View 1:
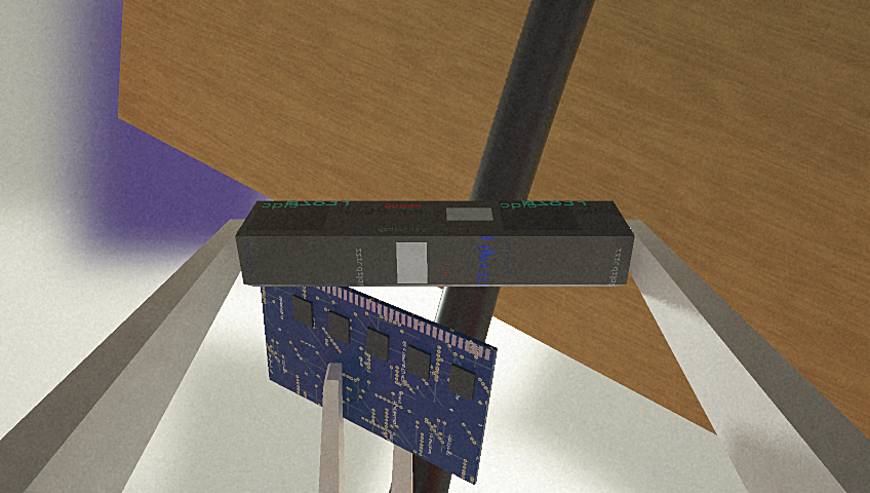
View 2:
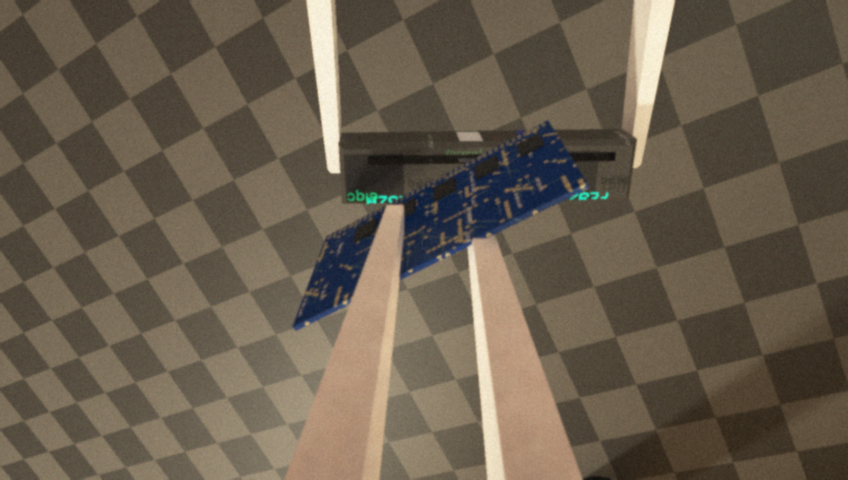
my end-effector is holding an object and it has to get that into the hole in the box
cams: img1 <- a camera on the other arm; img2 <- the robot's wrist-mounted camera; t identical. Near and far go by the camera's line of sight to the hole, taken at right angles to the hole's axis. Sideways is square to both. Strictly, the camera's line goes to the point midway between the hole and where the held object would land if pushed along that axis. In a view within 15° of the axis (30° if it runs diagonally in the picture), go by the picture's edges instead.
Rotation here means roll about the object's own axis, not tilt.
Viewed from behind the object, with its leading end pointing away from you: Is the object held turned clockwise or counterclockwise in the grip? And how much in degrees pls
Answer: 30° counterclockwise
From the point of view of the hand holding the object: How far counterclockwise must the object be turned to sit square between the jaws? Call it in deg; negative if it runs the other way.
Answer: -30
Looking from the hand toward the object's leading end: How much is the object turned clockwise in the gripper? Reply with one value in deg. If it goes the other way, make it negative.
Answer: -30
